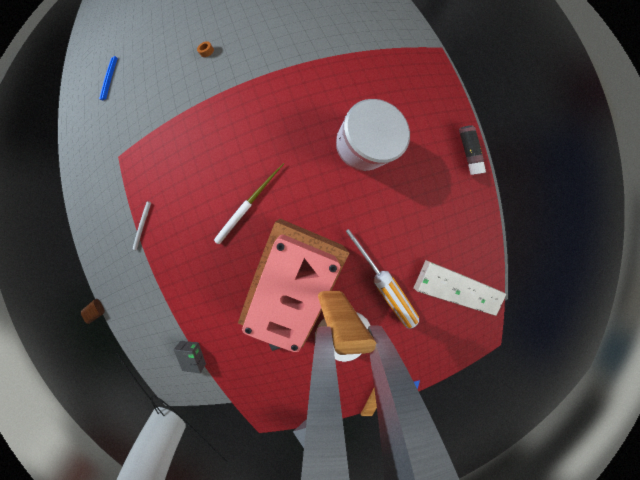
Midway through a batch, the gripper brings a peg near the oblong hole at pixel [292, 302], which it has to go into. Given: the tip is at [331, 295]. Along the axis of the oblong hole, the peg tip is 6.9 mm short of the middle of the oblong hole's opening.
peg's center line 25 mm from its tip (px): [337, 308]
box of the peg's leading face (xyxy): [318, 291, 343, 300]
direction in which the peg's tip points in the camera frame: [-0.09, -0.12, 0.99]
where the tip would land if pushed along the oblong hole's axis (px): [330, 292]
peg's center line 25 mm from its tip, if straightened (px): [334, 311]
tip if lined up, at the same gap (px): [291, 306]
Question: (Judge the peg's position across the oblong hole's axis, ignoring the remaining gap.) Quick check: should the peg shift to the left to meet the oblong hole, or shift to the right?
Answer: It should shift to the left.
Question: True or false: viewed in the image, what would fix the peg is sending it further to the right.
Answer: False
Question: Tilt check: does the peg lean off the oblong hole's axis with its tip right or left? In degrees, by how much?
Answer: 3.4 deg left
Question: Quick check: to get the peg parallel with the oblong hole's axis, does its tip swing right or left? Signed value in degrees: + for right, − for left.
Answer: 3.4
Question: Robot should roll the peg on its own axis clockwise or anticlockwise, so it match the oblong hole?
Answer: clockwise
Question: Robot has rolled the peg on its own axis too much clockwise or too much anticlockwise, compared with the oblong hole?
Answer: anticlockwise
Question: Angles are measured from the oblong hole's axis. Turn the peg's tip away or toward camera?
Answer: toward
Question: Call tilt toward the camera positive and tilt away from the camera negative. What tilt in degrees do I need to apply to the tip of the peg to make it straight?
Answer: +4.1°
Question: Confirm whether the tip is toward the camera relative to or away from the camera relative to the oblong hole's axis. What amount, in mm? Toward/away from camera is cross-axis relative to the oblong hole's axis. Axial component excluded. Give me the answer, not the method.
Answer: 7 mm toward
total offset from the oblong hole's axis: 31 mm
